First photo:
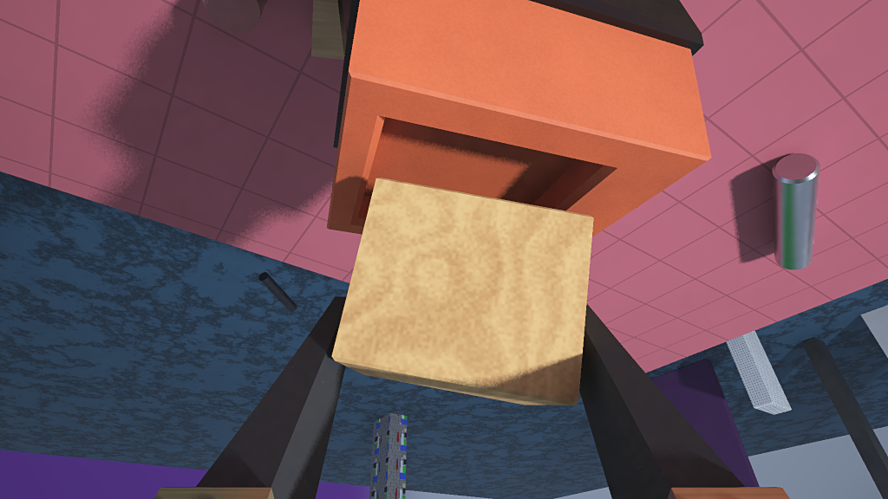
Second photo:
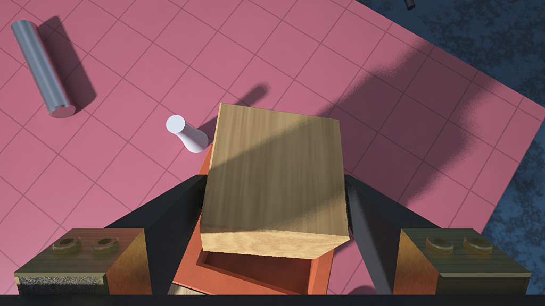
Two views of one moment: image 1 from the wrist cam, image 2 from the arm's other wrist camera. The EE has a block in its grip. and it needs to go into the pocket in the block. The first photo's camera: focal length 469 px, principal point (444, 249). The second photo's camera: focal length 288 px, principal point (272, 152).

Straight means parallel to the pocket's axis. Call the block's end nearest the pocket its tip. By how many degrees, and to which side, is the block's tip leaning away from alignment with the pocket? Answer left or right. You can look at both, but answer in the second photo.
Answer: 7 degrees, left
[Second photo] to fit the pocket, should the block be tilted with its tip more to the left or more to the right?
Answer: right
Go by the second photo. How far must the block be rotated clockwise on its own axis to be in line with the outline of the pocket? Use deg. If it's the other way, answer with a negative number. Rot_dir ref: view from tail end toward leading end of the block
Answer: +13
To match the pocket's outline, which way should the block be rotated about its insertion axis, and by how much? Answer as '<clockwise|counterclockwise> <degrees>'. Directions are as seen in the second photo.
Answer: clockwise 13
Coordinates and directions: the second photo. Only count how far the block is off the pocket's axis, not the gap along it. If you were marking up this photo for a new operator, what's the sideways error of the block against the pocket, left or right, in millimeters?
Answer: Left, 3.6 mm
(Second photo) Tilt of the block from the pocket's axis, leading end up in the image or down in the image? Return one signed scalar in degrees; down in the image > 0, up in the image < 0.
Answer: +3
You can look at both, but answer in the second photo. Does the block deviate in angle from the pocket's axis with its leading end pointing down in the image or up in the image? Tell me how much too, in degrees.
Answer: Down, 3°
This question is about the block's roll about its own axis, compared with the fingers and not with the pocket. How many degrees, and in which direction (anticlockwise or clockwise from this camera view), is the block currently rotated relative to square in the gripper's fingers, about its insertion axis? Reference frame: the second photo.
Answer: 2°, clockwise
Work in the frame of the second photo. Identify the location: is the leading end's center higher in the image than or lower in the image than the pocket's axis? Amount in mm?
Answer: Higher, 11.4 mm
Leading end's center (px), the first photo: (473, 232)
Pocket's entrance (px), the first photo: (464, 200)
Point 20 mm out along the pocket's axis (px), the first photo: (462, 262)
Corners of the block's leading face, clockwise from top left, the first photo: (380, 177), (589, 215), (539, 271), (393, 245)
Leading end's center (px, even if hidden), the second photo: (263, 202)
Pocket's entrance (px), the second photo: (268, 224)
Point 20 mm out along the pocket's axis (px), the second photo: (270, 216)
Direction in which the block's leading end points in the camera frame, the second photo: [-0.18, 0.48, 0.86]
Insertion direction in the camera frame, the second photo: [-0.05, 0.44, 0.90]
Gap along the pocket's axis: 5.4 mm
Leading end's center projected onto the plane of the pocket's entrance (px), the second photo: (262, 205)
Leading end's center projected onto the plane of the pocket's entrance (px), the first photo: (474, 217)
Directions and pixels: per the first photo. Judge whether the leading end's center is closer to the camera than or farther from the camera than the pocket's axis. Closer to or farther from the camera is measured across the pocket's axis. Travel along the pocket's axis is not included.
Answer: Farther
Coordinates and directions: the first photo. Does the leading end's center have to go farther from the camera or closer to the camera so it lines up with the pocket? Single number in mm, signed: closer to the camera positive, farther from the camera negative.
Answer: +11.5
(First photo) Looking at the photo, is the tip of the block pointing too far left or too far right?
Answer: It's pointing too far right.
